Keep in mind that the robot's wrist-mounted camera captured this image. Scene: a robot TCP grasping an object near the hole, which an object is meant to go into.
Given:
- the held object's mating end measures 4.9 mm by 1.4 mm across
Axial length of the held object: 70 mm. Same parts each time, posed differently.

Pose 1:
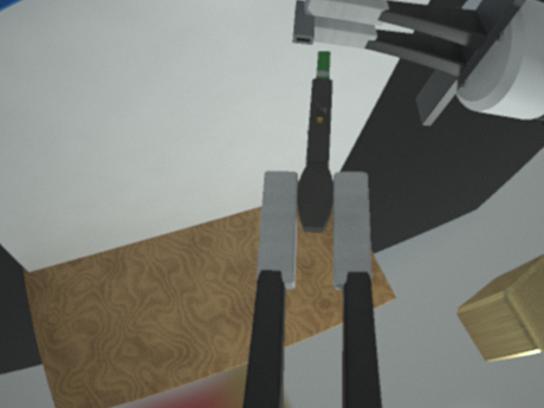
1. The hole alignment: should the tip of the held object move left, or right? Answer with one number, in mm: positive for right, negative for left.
-8.3
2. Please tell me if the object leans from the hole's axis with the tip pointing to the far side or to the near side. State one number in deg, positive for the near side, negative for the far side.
3
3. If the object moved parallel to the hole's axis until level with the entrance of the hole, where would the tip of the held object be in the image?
(324, 36)

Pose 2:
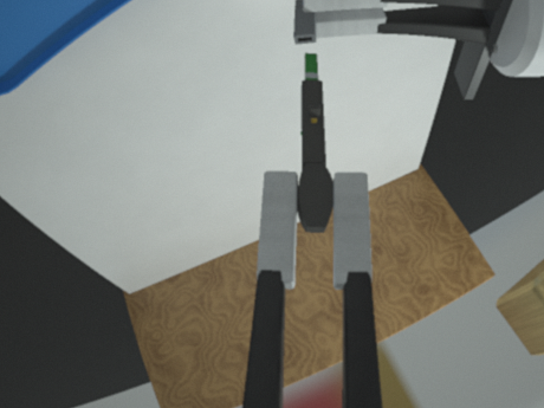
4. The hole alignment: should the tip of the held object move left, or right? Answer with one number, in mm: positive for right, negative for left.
-2.3
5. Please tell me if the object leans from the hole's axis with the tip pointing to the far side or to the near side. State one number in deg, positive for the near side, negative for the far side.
0
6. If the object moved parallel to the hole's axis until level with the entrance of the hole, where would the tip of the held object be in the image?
(310, 42)

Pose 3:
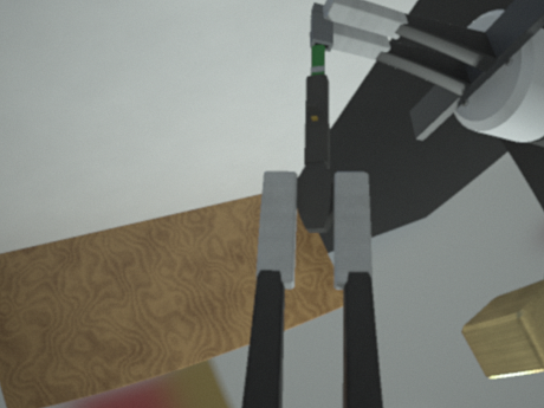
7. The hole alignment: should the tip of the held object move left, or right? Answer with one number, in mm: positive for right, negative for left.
1.3
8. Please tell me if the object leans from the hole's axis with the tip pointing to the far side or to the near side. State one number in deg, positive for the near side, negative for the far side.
6
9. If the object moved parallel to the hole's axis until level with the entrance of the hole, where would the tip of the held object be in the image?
(318, 41)

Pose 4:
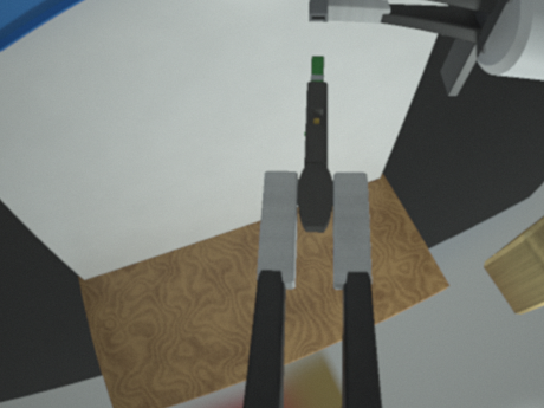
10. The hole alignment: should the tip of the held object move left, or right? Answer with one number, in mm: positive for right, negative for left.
-0.1
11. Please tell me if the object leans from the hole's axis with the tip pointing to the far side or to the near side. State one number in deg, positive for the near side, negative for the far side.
0
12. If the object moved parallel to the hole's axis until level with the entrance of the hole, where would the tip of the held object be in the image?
(318, 18)

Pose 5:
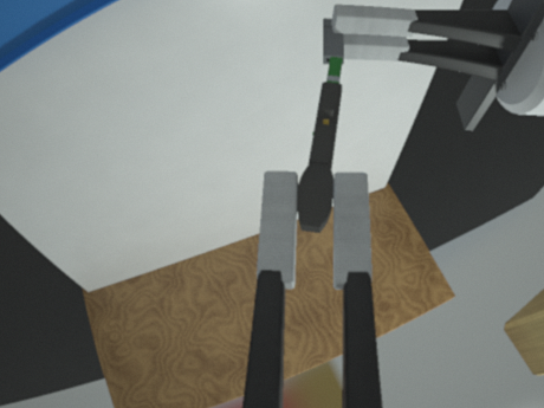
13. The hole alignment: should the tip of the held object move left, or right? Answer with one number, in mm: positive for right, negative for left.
-1.2
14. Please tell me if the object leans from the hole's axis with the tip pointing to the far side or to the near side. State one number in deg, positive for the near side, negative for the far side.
-1
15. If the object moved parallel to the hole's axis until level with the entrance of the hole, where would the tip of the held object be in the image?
(336, 55)

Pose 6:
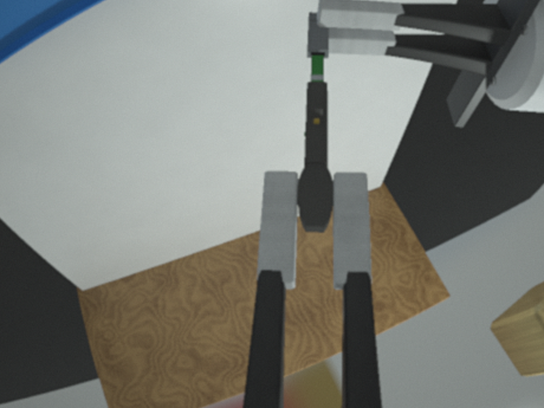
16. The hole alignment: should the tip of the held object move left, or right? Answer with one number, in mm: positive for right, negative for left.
0.0
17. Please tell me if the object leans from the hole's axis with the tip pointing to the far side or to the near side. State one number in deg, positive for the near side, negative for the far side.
0
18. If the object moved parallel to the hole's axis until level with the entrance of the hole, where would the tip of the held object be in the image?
(317, 53)
